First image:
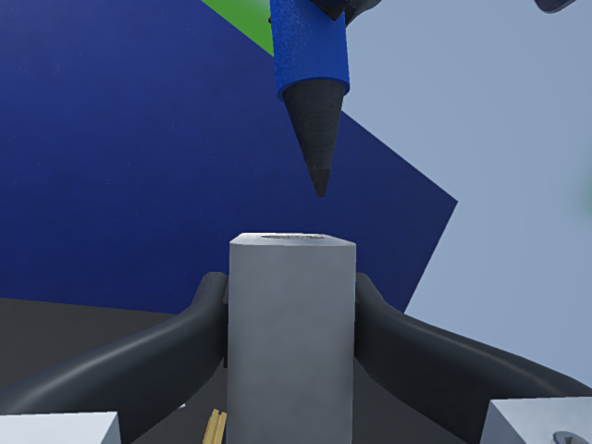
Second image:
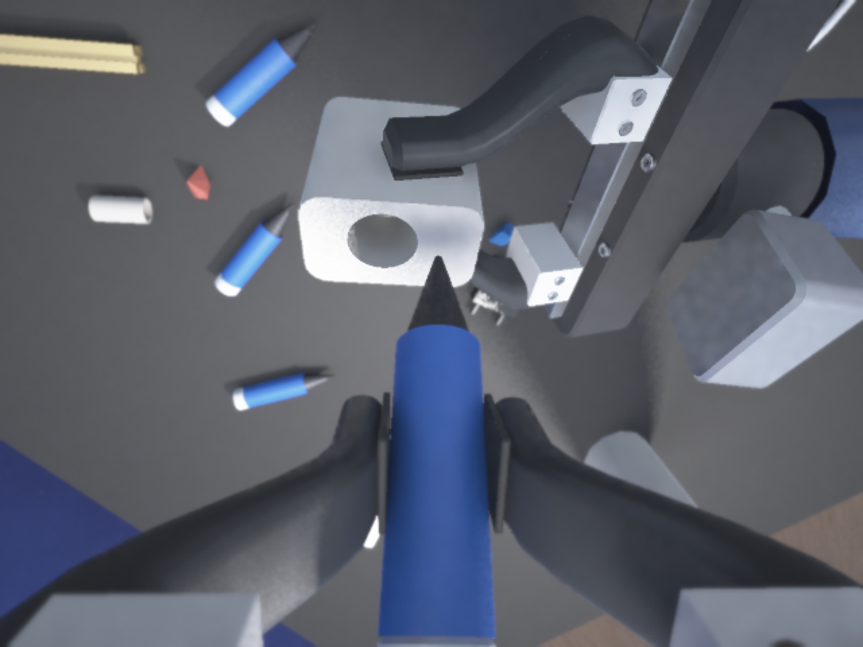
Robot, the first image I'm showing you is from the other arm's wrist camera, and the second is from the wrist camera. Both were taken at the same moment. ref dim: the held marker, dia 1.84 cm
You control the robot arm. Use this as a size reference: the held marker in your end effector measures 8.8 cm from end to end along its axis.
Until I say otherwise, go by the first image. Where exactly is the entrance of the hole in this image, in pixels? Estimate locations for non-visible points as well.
(292, 237)
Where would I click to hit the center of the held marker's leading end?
(321, 196)
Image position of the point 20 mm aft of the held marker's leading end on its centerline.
(315, 117)
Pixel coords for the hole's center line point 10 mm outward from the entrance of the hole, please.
(293, 202)
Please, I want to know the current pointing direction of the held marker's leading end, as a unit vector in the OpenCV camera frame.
[0.08, 1.00, 0.00]
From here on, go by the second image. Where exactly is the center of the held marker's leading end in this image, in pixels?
(438, 258)
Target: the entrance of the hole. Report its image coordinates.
(382, 242)
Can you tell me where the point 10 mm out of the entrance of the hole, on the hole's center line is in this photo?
(380, 268)
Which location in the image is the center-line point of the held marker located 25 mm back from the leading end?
(438, 343)
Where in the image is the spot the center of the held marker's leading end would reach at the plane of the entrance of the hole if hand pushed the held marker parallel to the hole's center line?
(437, 228)
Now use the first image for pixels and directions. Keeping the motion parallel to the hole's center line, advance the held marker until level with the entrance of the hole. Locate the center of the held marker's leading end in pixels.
(320, 240)
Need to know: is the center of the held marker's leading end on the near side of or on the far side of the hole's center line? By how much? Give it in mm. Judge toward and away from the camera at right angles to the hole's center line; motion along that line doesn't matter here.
13.4 mm to the near side
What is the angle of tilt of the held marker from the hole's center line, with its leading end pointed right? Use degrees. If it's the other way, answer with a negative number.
5.7
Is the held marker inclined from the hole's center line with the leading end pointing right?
yes
